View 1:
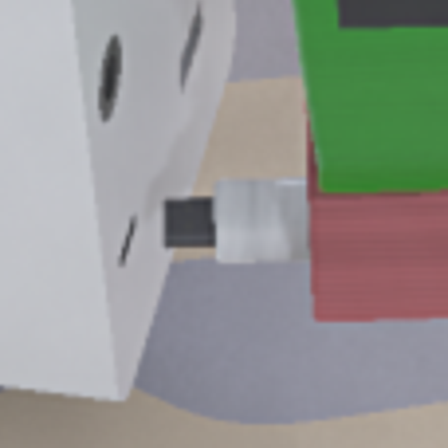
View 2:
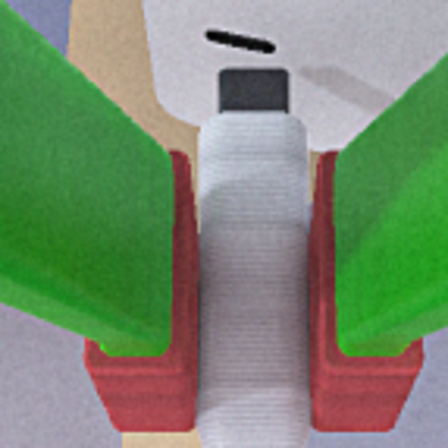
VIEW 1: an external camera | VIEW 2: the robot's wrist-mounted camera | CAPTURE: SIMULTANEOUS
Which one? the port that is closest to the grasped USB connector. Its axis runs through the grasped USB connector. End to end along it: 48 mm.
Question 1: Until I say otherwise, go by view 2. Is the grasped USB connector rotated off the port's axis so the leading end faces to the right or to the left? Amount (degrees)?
13 degrees left

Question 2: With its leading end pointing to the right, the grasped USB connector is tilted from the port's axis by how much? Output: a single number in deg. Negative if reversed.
-13

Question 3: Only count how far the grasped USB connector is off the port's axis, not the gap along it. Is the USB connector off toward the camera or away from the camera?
toward the camera

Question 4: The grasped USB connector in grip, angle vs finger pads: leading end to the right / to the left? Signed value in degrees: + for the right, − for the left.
0
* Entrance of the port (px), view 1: x=128, y=240
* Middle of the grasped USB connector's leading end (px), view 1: x=163, y=223
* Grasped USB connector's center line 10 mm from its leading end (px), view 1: x=238, y=220
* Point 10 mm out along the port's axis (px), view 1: x=201, y=249
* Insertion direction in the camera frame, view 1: [-0.99, -0.12, 0.08]
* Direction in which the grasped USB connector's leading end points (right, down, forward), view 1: [-1.00, 0.03, -0.08]
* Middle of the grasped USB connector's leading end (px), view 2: x=253, y=71
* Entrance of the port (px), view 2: x=240, y=41
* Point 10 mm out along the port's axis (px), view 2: x=220, y=115
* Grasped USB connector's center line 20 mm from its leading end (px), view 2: x=253, y=233
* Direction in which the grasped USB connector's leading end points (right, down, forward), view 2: [0.00, -0.96, 0.29]
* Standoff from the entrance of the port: 4.4 mm
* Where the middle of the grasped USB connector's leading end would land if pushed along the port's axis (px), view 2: x=262, y=39
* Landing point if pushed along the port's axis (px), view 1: x=131, y=219
